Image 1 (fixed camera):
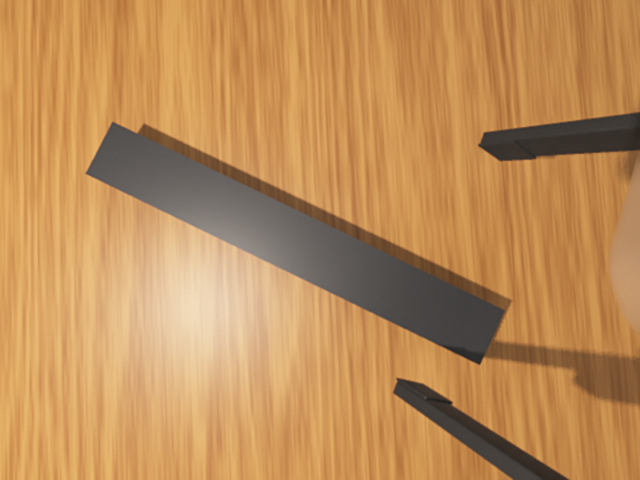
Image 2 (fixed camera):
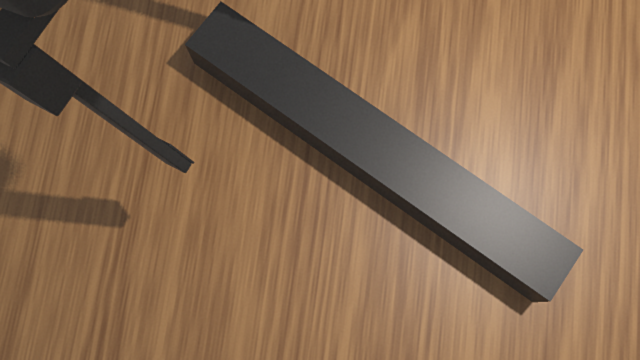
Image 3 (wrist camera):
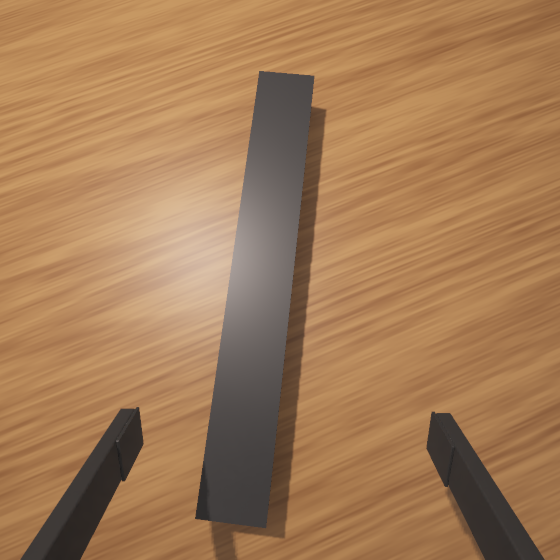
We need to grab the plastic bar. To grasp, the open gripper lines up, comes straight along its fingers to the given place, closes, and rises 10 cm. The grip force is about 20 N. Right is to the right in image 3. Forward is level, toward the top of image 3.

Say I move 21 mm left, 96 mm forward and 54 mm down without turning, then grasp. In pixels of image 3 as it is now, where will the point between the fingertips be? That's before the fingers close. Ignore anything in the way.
[246, 231]

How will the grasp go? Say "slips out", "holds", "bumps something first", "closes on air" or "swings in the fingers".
holds
